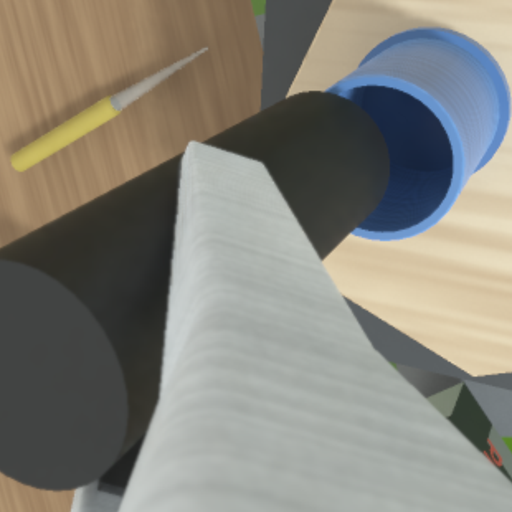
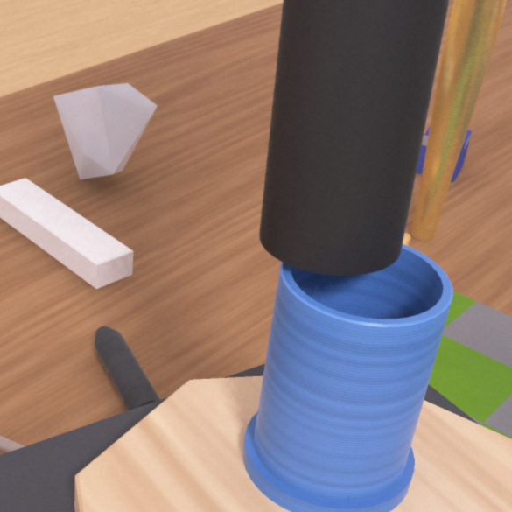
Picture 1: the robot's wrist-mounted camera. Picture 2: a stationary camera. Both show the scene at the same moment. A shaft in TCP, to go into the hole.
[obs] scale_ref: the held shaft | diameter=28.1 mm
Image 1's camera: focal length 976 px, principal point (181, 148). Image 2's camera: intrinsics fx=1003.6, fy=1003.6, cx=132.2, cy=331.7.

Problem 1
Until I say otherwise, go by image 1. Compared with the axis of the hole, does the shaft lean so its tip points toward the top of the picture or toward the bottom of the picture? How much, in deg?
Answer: 0°

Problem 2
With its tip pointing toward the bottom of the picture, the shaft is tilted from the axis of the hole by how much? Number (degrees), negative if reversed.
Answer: 0

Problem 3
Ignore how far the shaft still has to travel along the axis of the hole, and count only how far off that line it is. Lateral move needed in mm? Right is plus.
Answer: 10.4 mm

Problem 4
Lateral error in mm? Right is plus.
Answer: -10.4 mm

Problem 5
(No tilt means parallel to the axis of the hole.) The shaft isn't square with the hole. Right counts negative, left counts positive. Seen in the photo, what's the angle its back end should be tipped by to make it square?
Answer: -3°

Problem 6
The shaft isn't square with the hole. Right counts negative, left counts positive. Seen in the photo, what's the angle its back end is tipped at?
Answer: 3°
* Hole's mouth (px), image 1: (375, 160)
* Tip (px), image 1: (319, 161)
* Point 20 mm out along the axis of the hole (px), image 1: (346, 190)
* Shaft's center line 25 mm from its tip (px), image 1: (268, 198)
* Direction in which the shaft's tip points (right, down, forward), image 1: [0.47, -0.24, 0.85]
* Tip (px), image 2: (329, 240)
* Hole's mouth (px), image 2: (366, 275)
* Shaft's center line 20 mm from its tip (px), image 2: (343, 146)
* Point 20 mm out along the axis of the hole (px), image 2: (385, 183)
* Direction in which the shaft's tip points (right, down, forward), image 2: [-0.02, 0.83, 0.55]
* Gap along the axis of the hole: 2.7 mm
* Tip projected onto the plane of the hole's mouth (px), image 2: (327, 252)
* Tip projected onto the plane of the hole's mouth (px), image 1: (323, 157)

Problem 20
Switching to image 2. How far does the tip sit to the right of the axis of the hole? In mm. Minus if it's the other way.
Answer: -8.3

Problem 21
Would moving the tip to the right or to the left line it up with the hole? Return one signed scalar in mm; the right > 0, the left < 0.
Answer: 8.3

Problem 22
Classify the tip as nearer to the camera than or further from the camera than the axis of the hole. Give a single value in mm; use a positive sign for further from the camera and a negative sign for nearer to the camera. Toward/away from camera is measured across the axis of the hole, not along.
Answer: 6.4

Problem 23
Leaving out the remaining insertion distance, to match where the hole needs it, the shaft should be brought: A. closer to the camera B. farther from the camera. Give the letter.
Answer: A
